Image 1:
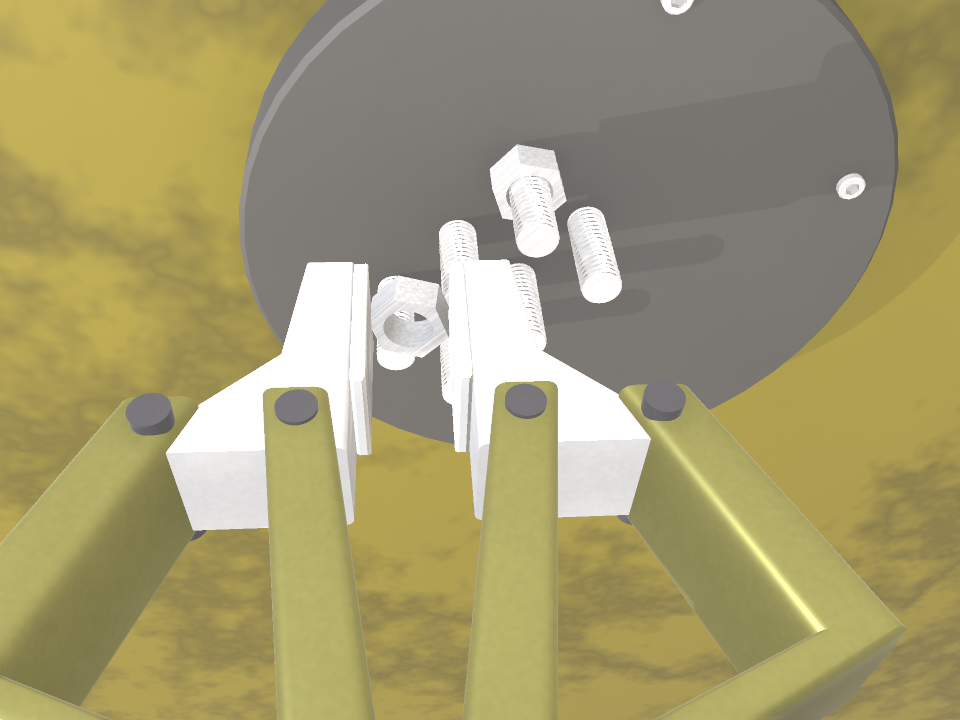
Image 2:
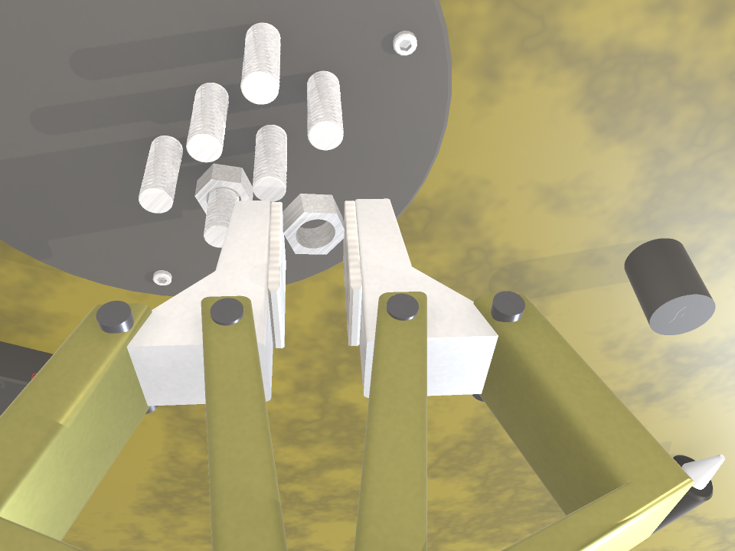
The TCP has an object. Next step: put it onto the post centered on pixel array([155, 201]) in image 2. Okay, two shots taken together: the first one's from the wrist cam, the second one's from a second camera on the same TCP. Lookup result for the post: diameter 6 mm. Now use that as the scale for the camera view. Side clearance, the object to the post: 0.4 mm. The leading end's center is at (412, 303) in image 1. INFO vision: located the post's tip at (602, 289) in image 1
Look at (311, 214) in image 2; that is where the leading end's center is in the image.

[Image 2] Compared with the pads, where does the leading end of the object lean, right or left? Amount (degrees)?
left, 7 deg
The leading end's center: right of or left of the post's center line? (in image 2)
right
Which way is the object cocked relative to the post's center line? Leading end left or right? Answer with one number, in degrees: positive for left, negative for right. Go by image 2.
7
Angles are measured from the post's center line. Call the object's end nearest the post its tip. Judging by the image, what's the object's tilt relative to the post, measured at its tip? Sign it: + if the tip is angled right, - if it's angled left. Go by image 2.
-7°
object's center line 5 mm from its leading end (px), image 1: (408, 329)
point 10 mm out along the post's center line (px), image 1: (614, 339)
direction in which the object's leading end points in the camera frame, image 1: [0.06, -0.72, 0.69]
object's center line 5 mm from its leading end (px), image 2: (315, 233)
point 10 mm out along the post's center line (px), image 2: (146, 241)
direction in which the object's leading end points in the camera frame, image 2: [-0.20, -0.72, 0.66]
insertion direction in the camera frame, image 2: [-0.07, -0.73, 0.68]
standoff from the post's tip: 3.1 mm
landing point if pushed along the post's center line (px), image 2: (311, 202)
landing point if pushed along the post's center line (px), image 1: (412, 288)
